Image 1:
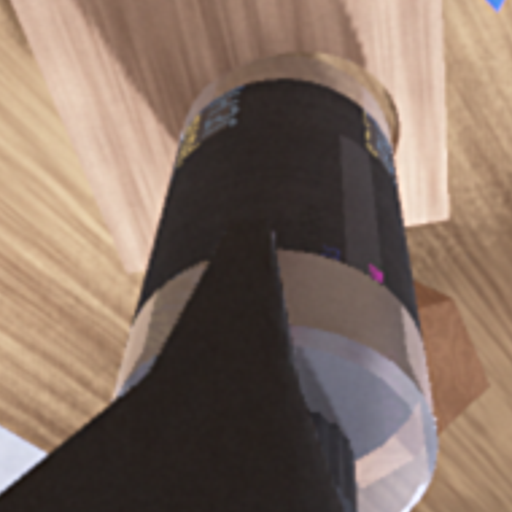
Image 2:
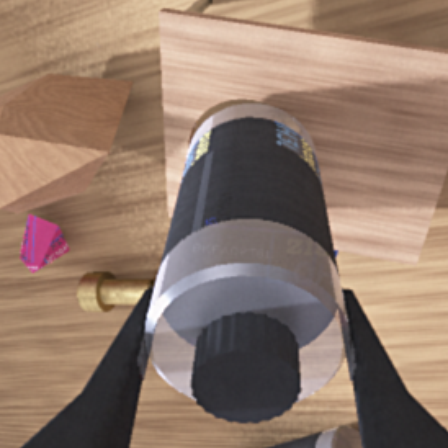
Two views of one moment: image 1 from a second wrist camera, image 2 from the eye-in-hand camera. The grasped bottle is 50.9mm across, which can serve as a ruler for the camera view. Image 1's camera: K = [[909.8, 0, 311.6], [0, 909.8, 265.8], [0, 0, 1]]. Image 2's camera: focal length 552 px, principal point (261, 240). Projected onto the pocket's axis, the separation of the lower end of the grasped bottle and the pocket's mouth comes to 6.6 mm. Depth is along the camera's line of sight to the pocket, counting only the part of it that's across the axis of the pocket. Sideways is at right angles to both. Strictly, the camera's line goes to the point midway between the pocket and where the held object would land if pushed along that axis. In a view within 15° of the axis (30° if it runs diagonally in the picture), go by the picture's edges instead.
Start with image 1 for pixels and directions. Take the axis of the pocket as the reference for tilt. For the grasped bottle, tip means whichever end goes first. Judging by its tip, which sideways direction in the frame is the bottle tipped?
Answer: Right

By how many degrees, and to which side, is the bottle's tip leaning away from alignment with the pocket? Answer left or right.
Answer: 5 degrees, right

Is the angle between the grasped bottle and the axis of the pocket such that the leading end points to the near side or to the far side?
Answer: far side

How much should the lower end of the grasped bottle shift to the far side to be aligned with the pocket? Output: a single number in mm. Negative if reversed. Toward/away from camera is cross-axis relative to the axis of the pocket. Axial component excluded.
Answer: +2.6

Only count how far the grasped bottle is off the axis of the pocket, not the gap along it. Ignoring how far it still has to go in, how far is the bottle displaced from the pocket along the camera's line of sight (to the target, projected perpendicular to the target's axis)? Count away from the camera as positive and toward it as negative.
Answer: -2.6 mm
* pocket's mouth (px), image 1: (296, 141)
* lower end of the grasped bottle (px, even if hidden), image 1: (286, 151)
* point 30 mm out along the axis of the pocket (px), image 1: (308, 224)
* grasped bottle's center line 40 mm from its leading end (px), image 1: (282, 241)
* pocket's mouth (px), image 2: (249, 159)
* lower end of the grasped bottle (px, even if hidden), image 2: (252, 163)
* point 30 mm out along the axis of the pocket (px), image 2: (229, 199)
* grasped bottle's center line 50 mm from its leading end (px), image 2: (250, 233)
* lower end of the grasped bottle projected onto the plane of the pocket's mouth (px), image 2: (256, 155)
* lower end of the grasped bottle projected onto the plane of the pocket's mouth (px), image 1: (284, 134)

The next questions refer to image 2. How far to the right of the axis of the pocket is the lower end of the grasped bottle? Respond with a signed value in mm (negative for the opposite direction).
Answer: +1.7

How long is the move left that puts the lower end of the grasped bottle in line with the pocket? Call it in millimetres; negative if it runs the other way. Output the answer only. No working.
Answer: +1.7
